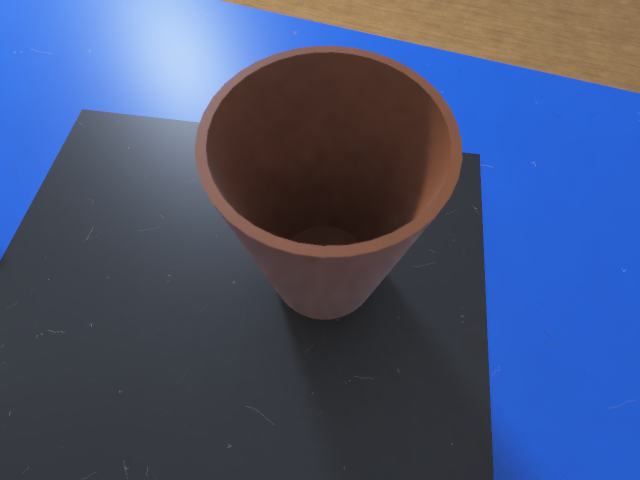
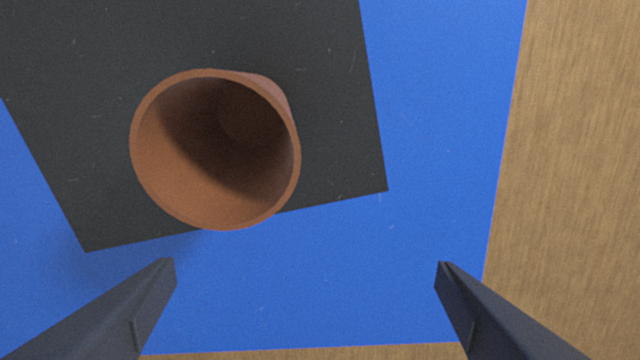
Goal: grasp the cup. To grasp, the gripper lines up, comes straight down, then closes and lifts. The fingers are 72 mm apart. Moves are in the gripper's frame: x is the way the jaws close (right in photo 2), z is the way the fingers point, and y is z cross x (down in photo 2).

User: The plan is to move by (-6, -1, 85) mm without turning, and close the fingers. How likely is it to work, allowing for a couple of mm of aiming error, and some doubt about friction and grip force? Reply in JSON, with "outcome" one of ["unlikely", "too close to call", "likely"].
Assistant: {"outcome": "unlikely"}

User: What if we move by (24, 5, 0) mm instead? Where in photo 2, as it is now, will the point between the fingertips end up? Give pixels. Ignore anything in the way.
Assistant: (391, 288)

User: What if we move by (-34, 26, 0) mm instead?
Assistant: (193, 341)
